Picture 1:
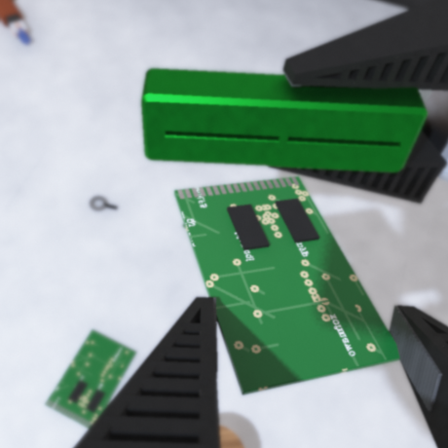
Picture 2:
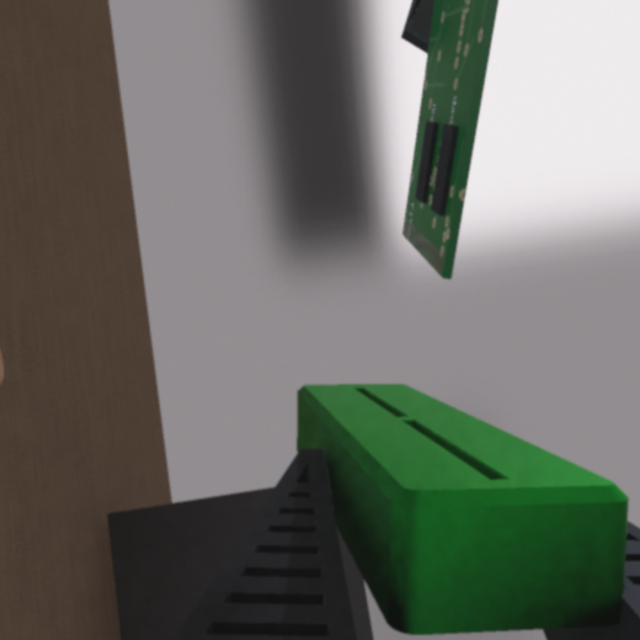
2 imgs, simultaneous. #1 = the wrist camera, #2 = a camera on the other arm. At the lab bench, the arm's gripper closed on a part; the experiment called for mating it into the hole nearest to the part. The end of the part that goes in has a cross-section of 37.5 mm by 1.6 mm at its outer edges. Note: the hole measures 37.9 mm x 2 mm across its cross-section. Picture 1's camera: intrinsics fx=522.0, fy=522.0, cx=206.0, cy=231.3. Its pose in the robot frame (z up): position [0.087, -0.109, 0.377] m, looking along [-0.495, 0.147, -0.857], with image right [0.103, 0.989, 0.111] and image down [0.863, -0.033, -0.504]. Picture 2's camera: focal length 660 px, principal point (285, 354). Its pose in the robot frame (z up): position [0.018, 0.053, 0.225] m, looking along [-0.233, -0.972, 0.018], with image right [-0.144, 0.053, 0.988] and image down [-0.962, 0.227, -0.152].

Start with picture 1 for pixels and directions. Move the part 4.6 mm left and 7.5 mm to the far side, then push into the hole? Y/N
No. Swing the part's tail end 17° left, pivoting on its tip. Roll it 4° counterclockwise, as seen from its tail end. Then make that move, and guide it straight in.
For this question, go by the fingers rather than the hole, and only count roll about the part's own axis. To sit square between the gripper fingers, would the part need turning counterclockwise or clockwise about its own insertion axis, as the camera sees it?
Counterclockwise
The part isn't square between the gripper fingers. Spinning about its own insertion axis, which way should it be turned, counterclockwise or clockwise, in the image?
counterclockwise
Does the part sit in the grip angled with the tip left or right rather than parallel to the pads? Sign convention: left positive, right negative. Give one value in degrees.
17
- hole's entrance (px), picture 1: (222, 136)
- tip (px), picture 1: (237, 184)
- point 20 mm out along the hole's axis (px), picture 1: (222, 178)
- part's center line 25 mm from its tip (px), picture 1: (268, 249)
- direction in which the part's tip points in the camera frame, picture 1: [-0.27, -0.73, 0.63]
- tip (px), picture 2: (423, 254)
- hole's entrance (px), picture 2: (377, 400)
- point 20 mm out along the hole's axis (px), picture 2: (379, 303)
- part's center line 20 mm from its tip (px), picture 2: (439, 150)
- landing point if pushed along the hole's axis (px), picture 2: (419, 402)
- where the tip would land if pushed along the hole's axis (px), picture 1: (236, 118)
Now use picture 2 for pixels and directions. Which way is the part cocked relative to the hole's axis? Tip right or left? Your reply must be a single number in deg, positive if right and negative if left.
-7
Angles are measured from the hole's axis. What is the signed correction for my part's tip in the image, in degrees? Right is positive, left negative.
7°
